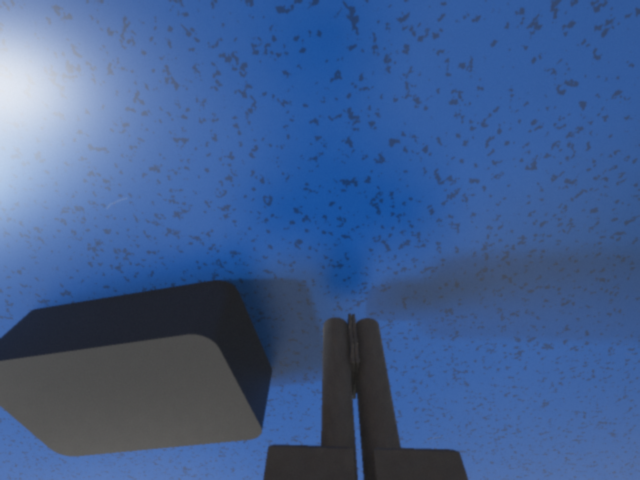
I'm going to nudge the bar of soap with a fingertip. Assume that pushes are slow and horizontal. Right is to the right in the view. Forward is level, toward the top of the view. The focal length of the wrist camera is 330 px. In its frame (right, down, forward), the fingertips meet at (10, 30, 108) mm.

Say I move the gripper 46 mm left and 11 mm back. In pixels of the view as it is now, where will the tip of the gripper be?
(215, 352)

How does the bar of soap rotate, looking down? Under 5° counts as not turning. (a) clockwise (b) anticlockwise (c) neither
c
